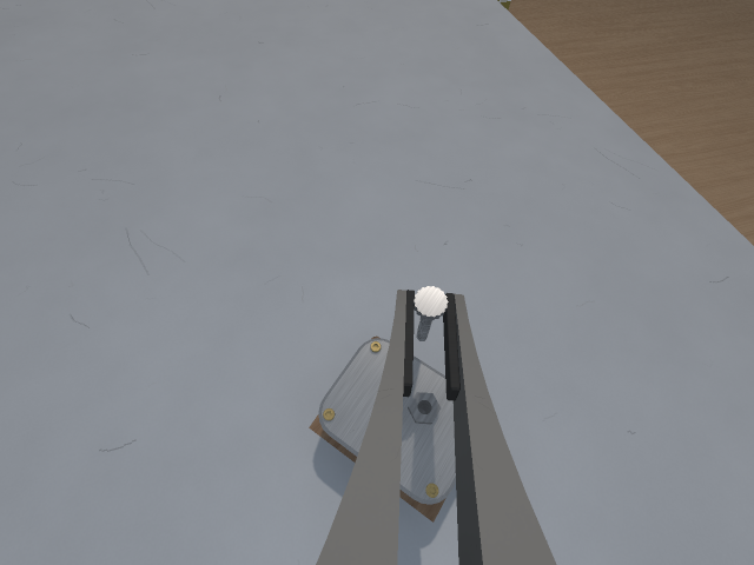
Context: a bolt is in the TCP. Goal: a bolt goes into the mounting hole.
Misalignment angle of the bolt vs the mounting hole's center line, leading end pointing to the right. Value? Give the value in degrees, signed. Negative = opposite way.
0

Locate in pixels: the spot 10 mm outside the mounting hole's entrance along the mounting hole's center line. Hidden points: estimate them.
(427, 402)

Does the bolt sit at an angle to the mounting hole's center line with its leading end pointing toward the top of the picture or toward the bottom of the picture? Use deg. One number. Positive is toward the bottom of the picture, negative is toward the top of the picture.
0

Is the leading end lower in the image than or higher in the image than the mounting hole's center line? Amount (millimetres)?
higher, 23.8 mm

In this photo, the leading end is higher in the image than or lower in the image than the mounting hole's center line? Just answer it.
higher

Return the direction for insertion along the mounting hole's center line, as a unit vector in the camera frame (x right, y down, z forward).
[0.03, 0.44, 0.90]

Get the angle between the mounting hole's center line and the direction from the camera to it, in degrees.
9 deg

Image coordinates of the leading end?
(421, 336)

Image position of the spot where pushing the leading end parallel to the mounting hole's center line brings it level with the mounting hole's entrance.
(420, 339)

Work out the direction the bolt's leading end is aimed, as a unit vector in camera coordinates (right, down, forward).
[0.03, 0.44, 0.90]

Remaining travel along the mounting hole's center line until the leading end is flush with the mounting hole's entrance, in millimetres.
Can't tell exactly from nearly end-on: about 0 to 11 mm. A look from the side would settle it.

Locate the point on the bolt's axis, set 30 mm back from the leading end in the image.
(430, 304)
